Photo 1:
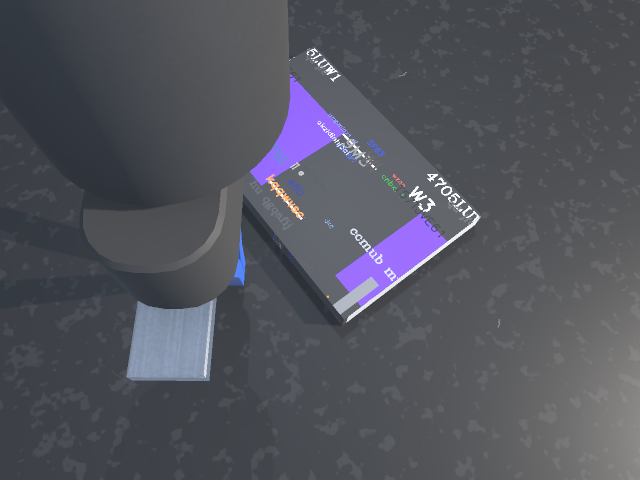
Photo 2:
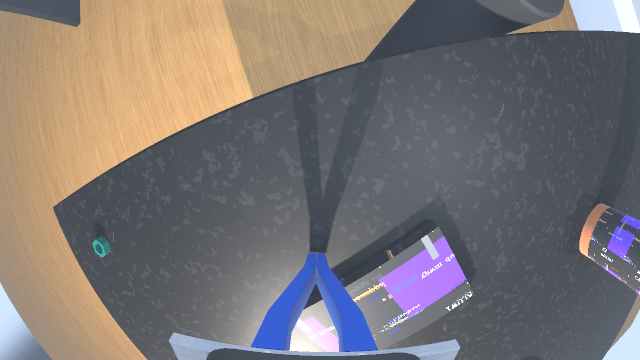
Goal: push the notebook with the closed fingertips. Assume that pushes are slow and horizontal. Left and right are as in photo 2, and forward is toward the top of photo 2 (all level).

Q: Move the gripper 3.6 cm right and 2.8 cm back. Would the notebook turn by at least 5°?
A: No

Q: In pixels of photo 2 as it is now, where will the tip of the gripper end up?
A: (366, 292)

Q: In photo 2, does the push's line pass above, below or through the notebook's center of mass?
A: Through it
